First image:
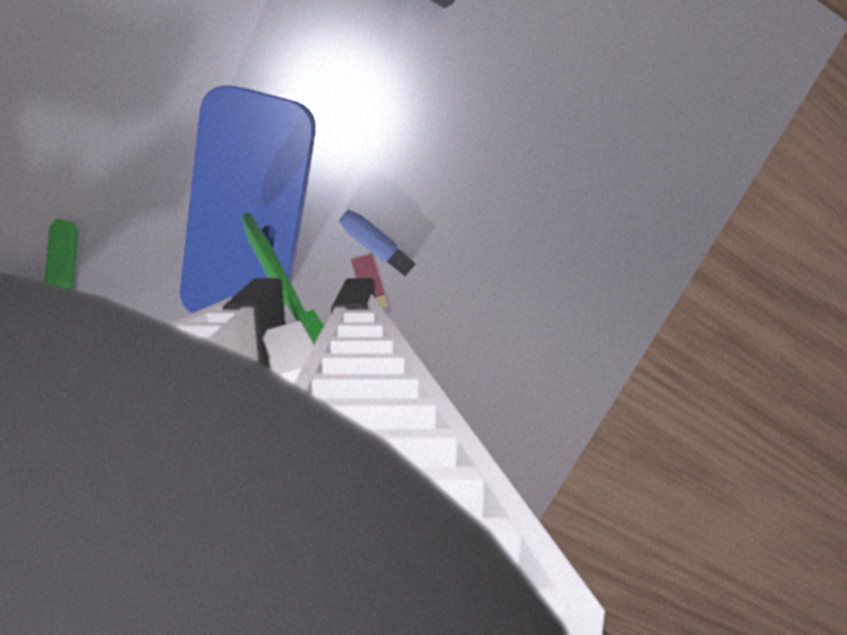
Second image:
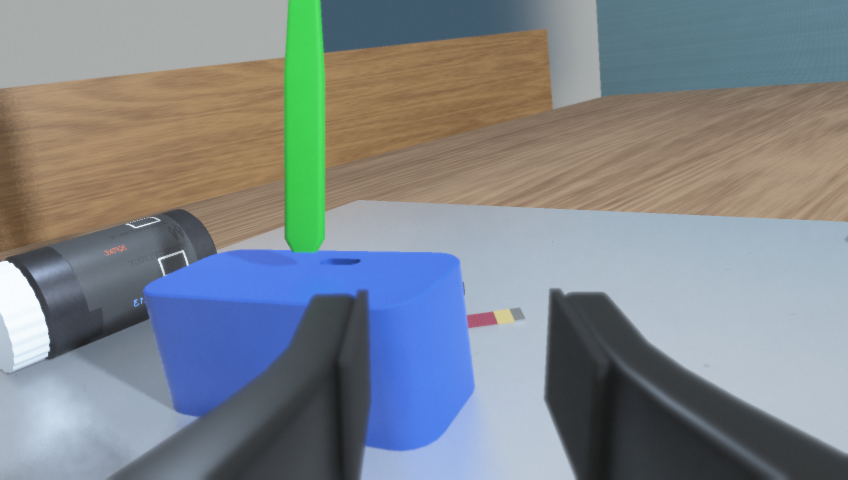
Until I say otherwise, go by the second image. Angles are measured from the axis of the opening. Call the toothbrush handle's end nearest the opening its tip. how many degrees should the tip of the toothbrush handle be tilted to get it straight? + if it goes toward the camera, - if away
-13°

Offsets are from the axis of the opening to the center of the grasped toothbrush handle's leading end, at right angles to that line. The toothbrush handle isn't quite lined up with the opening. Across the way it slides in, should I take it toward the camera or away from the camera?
away

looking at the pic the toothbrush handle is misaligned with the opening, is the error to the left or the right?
to the left

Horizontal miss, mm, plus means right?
-9 mm

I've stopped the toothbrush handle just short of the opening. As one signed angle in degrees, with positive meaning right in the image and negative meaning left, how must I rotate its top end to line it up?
-10°

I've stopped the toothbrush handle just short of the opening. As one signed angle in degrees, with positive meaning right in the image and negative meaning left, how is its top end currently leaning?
10°
